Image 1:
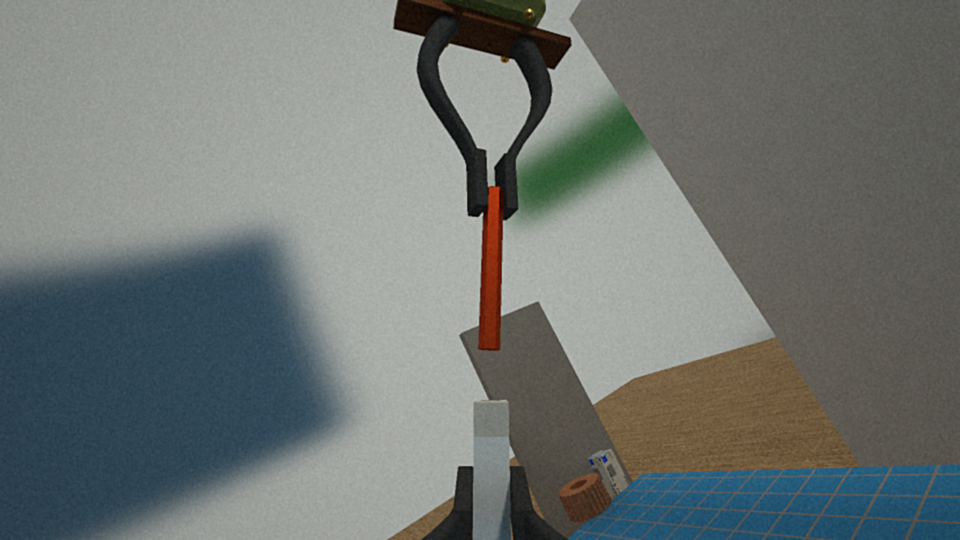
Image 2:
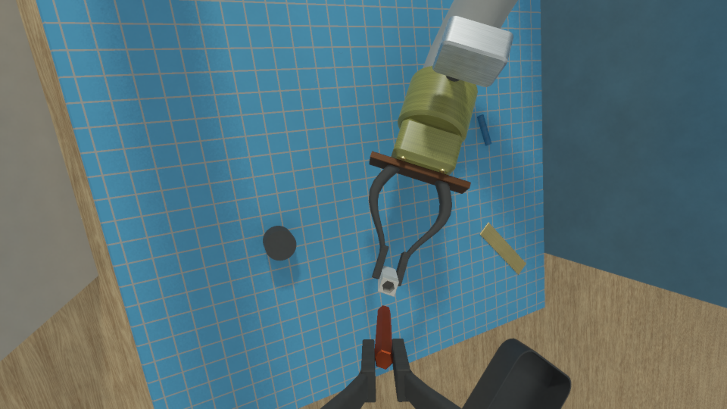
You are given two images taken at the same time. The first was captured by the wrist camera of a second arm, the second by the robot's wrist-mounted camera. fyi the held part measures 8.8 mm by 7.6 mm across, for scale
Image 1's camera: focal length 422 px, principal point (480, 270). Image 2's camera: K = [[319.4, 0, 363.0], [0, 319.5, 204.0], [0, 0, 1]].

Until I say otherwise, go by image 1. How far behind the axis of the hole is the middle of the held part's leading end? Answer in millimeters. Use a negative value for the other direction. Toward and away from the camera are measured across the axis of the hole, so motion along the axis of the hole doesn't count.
+12
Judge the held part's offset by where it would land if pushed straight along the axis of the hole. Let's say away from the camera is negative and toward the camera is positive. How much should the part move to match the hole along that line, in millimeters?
+12 mm
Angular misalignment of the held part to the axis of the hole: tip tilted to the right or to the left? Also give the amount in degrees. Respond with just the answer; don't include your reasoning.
Left, 2°
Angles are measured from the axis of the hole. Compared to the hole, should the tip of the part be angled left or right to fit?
Right.
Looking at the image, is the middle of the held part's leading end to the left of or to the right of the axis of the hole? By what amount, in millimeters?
0 mm
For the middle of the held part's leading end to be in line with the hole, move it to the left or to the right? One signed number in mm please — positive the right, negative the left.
0
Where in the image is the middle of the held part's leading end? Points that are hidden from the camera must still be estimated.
(489, 350)
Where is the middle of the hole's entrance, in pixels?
(490, 400)
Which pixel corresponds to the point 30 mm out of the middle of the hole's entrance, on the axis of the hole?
(490, 317)
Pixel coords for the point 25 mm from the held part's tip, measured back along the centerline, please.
(490, 288)
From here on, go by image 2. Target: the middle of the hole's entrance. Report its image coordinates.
(388, 287)
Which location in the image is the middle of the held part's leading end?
(384, 311)
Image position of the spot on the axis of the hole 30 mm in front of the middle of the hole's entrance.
(390, 299)
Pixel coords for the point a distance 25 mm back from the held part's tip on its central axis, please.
(384, 324)
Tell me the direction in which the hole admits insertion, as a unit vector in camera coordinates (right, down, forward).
[0.04, -0.01, 1.00]
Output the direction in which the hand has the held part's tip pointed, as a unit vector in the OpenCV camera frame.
[0.07, 0.03, 1.00]
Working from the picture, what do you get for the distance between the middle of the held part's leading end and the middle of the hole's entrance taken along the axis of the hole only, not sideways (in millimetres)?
19 mm
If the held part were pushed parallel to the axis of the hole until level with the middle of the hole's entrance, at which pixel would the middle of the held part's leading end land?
(383, 302)
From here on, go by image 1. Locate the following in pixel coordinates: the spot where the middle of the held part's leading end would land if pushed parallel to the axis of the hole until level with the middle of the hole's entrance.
(489, 399)
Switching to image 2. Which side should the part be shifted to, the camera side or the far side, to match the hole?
The camera side, 11 mm.
